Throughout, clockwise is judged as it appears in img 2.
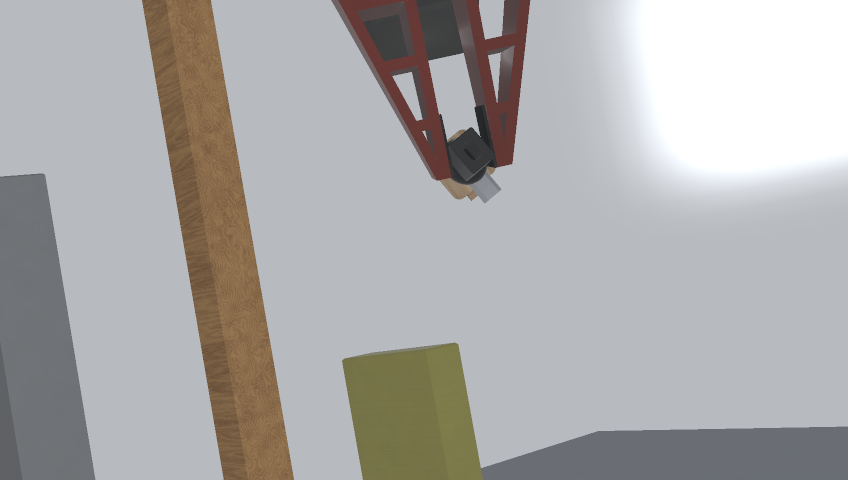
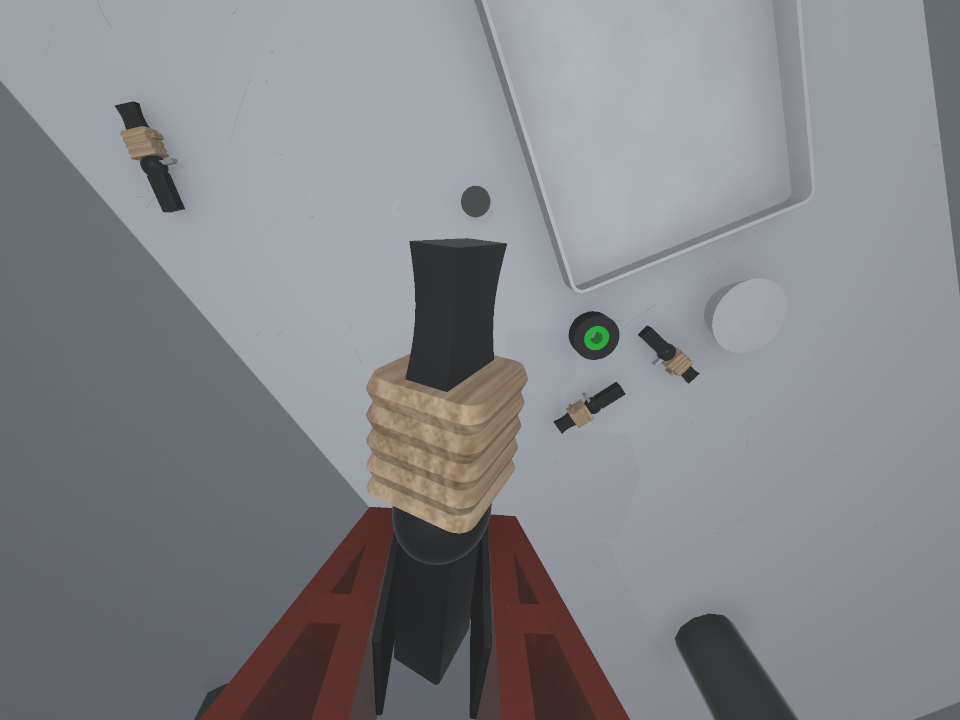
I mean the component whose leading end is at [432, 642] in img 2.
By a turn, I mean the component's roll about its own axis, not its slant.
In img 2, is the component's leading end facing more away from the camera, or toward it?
away

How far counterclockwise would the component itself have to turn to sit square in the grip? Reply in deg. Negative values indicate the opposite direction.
27.6

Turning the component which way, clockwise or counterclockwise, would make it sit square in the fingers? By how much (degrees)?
27.6 degrees counterclockwise
